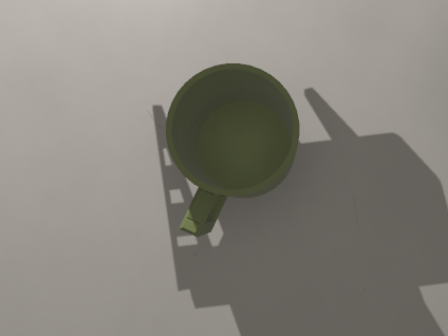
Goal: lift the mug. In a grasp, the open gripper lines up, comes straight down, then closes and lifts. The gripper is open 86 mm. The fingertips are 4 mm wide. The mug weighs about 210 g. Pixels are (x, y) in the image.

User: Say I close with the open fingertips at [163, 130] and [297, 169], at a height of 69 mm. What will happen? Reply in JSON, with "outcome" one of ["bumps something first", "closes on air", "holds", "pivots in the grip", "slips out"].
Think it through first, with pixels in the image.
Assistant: Way in: clear.
The fingers overlap it by 22 mm from their tips.
Width at the pads: 72 mm
Once gripped, the pads press on it about 10° from head-on.
Weight: about 210 g
Center of mass: [236, 148], 5 mm horizontally from the middle of where it's gripped
The pads can hold that.
Answer: {"outcome": "holds"}
